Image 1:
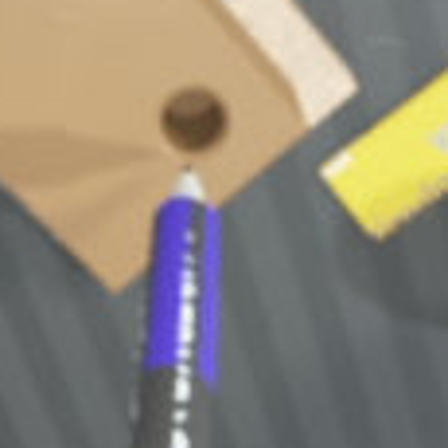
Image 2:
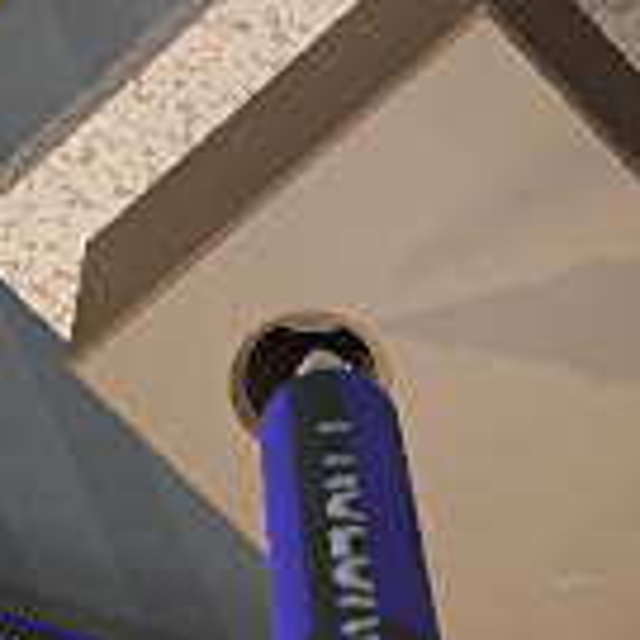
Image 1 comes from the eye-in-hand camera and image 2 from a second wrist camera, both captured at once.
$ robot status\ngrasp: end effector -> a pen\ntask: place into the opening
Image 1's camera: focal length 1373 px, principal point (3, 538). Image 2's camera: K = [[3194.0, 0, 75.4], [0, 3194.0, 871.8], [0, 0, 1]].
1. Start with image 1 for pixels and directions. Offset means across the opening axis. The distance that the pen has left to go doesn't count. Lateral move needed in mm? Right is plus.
1.5 mm
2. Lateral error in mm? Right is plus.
-1.5 mm
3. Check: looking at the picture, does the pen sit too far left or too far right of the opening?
Too far left
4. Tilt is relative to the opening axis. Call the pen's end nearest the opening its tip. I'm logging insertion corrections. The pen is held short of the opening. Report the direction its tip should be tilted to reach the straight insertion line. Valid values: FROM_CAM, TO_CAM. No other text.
FROM_CAM
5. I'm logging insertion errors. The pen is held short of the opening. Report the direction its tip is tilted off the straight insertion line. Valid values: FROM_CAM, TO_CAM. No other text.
TO_CAM
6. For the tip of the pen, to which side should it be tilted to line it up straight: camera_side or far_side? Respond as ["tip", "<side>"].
["tip", "far_side"]
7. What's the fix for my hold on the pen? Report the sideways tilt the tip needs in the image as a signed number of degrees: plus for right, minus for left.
-4.2°
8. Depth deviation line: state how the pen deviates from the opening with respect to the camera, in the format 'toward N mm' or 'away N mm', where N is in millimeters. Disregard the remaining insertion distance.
away 5.8 mm
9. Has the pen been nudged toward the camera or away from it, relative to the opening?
Away from it
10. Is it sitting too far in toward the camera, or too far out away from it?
Too far out away from it
